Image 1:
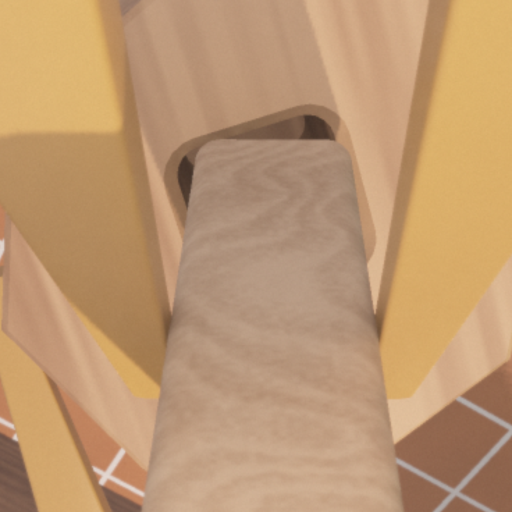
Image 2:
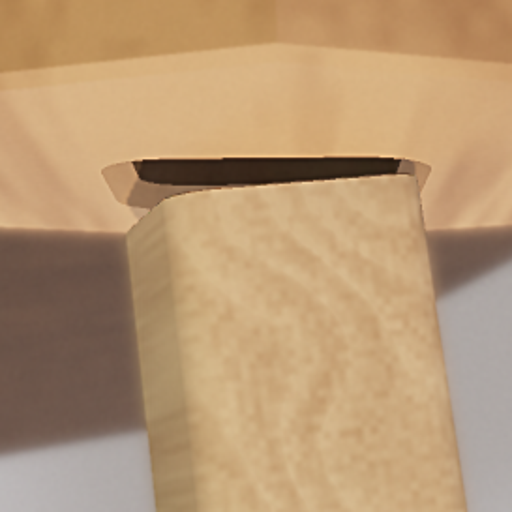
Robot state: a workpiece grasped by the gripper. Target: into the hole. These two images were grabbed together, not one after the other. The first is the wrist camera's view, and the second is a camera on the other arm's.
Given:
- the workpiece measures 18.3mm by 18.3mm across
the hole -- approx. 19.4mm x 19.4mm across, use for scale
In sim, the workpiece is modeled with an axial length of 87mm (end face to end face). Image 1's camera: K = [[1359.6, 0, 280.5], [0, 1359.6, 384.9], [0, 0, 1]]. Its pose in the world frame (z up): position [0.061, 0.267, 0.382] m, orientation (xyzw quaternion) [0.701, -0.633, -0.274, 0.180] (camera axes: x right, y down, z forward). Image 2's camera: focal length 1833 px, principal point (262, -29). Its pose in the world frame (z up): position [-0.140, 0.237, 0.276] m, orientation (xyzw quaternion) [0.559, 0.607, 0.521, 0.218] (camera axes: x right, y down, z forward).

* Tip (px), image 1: (273, 213)
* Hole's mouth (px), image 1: (272, 210)
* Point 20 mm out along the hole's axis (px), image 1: (293, 272)
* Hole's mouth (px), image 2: (266, 185)
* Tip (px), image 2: (266, 205)
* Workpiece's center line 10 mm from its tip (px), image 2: (284, 346)
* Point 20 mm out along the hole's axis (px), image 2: (269, 473)
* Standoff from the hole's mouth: 1.4 mm
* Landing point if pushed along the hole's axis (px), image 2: (266, 186)
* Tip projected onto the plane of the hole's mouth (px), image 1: (272, 209)

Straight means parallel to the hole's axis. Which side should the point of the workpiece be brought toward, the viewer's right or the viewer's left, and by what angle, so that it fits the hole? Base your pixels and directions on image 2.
The viewer's right, 7°

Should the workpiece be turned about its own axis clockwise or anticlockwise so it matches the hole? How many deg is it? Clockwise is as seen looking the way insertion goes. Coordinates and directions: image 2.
16° anticlockwise

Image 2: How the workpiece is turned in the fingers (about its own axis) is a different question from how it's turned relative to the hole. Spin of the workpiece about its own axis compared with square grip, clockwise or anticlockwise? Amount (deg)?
0°

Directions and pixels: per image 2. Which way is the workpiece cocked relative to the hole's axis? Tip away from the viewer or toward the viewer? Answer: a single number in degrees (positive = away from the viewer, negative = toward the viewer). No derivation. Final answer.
0

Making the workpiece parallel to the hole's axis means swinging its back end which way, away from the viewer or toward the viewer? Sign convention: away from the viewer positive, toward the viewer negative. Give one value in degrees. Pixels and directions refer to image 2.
0

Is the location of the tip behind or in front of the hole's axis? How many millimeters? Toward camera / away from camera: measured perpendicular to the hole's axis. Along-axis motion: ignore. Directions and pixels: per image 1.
0.1 mm in front
